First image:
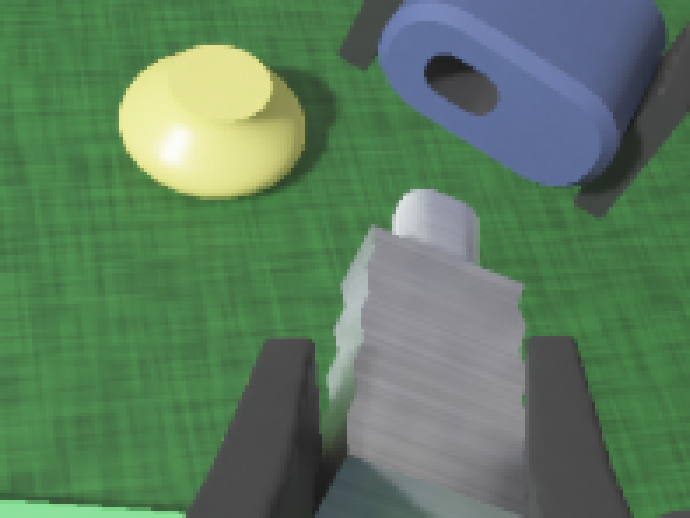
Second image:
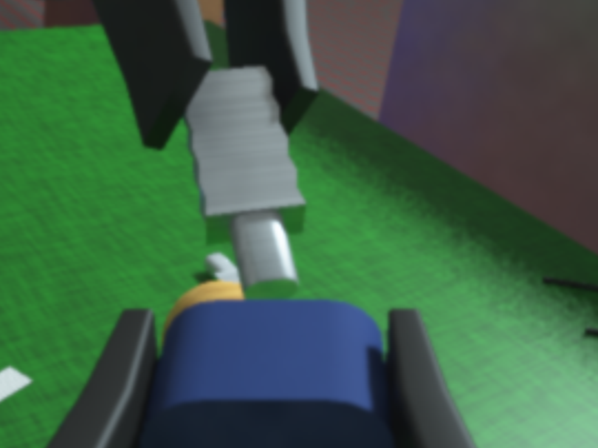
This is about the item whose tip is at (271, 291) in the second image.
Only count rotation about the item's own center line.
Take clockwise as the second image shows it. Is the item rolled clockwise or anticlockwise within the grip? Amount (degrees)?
anticlockwise, 25 degrees

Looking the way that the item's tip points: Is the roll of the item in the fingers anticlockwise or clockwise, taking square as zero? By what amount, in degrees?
clockwise, 25 degrees

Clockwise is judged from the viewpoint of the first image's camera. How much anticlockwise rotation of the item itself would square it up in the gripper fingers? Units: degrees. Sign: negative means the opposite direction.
25
